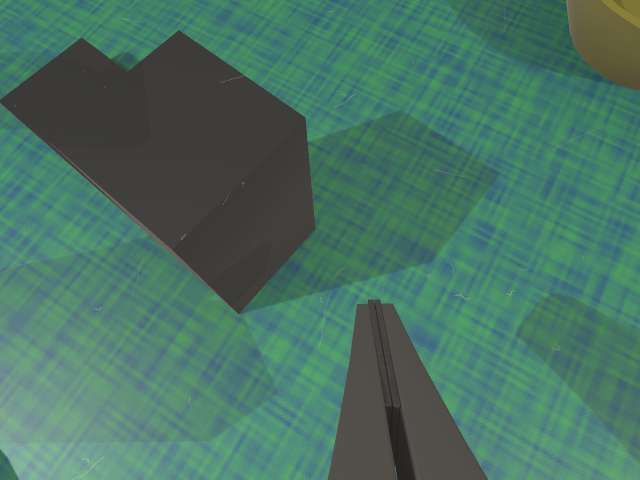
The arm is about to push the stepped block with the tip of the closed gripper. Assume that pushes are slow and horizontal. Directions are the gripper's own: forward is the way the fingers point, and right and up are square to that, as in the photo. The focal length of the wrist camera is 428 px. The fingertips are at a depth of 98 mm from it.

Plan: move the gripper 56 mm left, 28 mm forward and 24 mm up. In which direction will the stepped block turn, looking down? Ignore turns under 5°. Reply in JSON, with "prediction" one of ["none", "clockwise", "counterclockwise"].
{"prediction": "clockwise"}

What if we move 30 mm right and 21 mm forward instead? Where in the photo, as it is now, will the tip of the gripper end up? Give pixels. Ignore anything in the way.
(474, 274)

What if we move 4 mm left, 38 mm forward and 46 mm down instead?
(346, 358)

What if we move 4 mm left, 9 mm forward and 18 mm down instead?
(351, 357)

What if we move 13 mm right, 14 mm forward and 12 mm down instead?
(414, 326)

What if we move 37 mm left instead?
(210, 329)

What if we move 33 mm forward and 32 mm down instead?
(359, 338)

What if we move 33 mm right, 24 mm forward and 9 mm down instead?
(480, 294)

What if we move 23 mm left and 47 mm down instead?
(285, 459)
